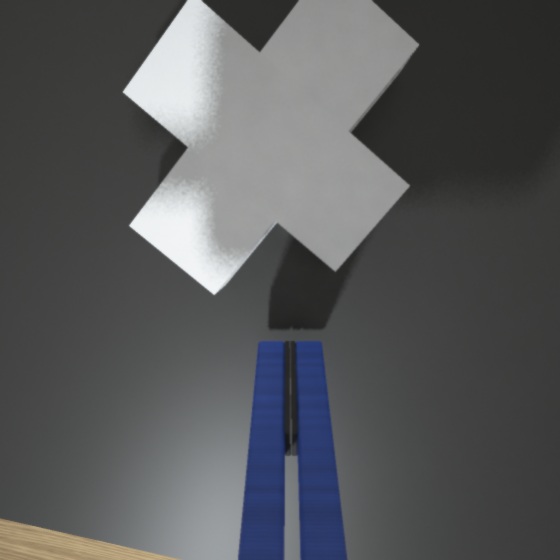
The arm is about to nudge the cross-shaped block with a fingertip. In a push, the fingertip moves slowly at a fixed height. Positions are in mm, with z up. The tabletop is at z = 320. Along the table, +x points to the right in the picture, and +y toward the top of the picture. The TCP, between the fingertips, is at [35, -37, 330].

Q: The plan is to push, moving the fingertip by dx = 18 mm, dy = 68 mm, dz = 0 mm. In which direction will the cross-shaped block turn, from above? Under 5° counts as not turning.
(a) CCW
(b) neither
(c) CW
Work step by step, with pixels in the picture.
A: The push goes from [290, 352] to [355, 114].
In the picture, it goes mostly up.
The center of mass is at [269, 147].
The push's line passes right of the center of mass.
Pushing up, right of the center of mass, turns it counterclockwise.
Answer: a

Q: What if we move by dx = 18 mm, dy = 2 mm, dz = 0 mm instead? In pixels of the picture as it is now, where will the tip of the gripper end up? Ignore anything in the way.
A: [350, 347]

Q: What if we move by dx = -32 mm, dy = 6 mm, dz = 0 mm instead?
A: [186, 331]

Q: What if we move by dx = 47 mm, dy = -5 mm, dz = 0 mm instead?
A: [445, 371]
